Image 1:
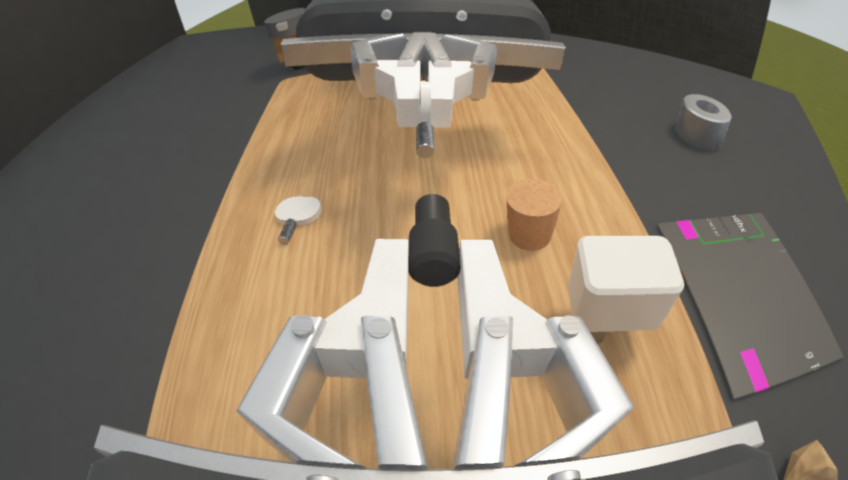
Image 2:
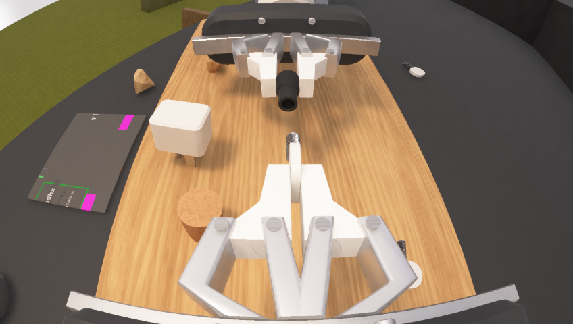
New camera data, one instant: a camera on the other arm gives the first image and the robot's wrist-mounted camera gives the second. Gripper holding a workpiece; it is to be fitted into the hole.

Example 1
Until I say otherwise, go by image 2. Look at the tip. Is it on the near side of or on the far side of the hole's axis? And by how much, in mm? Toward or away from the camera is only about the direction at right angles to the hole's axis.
near side, 2 mm
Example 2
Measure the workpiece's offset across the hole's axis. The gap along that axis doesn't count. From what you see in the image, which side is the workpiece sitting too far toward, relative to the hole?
The right
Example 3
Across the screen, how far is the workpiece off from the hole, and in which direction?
2 mm to the right
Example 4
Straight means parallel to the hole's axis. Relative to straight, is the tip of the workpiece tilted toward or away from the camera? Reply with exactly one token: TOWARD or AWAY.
AWAY
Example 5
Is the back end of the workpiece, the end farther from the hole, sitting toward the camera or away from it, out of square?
Toward the camera
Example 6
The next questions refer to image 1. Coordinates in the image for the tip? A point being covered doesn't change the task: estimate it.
(425, 151)
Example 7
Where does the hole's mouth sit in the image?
(432, 207)
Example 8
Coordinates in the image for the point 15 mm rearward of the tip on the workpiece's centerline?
(424, 124)
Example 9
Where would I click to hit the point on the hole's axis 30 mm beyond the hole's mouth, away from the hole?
(430, 148)
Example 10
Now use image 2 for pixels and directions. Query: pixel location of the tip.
(293, 137)
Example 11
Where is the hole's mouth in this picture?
(288, 104)
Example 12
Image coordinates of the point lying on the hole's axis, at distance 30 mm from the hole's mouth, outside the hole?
(288, 149)
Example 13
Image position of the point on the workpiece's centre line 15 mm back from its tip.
(294, 162)
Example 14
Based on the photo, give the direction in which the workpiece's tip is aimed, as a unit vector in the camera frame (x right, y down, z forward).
[-0.01, -0.69, 0.73]
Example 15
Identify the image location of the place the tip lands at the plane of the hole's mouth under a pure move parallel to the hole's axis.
(291, 101)
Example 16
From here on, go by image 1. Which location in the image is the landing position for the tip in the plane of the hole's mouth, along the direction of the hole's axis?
(425, 201)
